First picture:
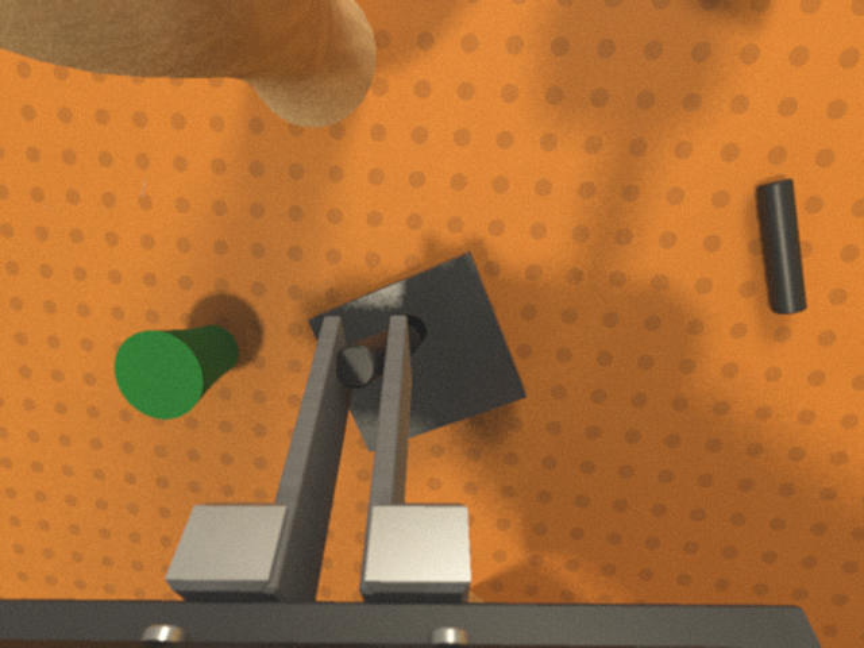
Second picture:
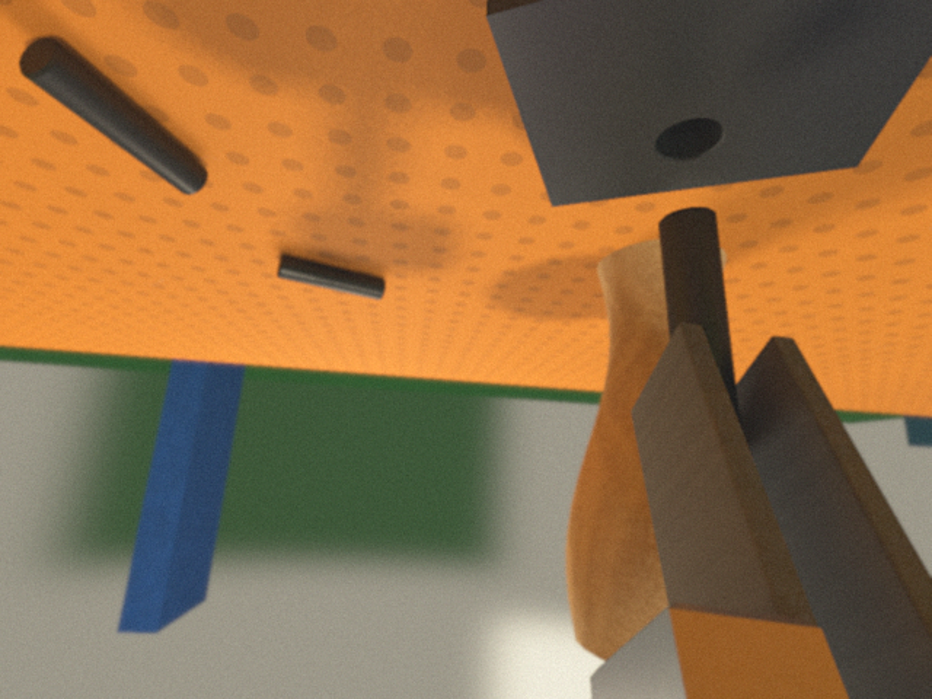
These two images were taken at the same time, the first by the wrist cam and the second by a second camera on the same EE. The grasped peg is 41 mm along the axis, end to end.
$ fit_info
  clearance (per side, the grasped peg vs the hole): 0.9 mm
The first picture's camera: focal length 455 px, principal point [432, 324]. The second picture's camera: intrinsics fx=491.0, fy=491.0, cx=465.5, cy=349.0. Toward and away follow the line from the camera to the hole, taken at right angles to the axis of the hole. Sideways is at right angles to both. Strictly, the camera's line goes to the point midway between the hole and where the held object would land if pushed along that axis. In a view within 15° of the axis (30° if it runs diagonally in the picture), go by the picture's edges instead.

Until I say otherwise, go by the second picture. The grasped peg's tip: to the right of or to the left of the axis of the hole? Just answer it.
left
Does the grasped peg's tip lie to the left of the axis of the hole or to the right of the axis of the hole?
left
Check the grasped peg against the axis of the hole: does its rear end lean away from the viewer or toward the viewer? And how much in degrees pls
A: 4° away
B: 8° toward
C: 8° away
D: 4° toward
C
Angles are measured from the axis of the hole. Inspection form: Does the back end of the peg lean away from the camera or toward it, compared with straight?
The back end leans 8° away from the camera.
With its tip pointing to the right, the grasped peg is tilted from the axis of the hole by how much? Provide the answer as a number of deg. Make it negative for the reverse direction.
-2
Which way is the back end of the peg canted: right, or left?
It's canted right.
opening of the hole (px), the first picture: [409, 332]
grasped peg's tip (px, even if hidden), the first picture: [405, 340]
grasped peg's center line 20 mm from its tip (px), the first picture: [384, 350]
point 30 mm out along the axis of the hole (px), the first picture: [392, 358]
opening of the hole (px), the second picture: [689, 140]
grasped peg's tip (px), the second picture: [686, 216]
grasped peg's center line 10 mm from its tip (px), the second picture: [692, 272]
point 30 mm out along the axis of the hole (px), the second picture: [699, 301]
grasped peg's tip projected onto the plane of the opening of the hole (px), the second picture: [681, 144]
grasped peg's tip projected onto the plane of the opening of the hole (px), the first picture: [412, 329]
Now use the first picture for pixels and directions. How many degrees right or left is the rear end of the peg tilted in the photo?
6° left.
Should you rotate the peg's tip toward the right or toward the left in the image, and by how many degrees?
Toward the left, 6°
